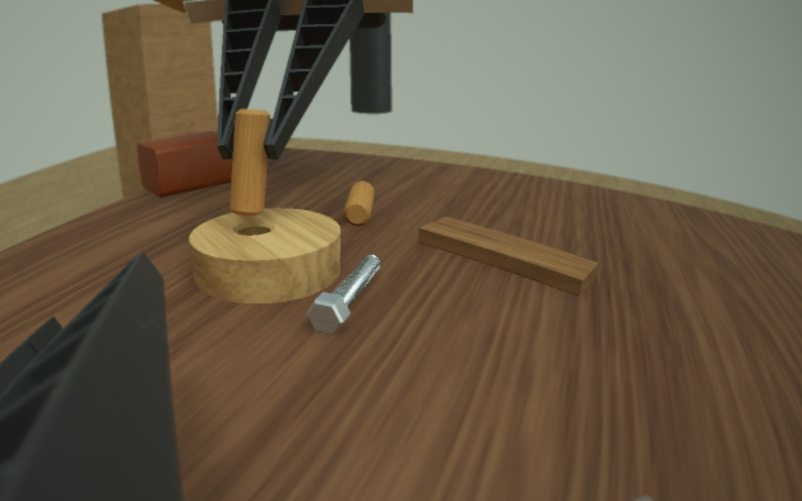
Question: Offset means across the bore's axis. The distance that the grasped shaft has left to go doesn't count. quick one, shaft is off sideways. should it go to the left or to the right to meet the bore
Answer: to the right

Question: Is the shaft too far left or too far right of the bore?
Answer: left

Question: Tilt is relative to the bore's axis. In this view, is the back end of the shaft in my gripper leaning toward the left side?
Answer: No

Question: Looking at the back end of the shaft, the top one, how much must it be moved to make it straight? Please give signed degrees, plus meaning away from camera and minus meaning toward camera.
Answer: -7°

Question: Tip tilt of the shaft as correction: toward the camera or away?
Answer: As correction, the tip should be tilted 7° away from the camera.

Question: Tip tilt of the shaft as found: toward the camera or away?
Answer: As found, the tip is tilted 7° toward the camera.
